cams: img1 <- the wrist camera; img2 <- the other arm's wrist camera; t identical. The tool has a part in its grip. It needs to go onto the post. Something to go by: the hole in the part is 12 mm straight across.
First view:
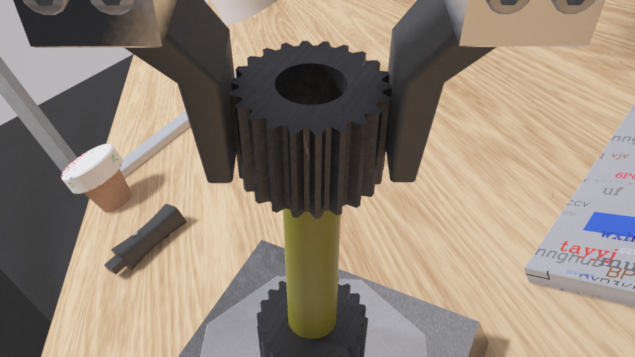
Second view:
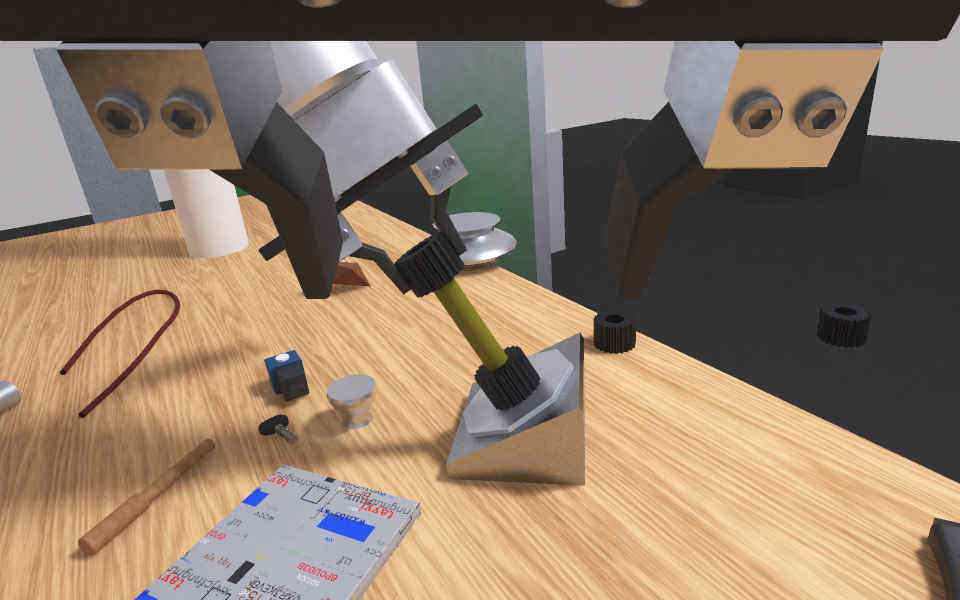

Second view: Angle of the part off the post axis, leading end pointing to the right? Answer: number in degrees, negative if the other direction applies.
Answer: 0

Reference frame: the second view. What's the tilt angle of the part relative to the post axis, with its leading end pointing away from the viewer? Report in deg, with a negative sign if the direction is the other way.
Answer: 0
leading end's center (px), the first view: (311, 165)
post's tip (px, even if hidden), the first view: (311, 173)
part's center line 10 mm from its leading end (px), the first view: (311, 122)
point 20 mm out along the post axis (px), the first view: (311, 85)
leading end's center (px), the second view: (440, 280)
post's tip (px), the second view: (442, 284)
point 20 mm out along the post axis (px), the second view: (418, 248)
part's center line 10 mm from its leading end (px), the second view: (428, 262)
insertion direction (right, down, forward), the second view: [0.54, 0.80, 0.26]
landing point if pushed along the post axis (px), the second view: (443, 284)
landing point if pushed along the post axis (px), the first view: (311, 173)

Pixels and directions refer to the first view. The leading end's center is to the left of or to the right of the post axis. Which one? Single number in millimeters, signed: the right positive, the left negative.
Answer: -0.1
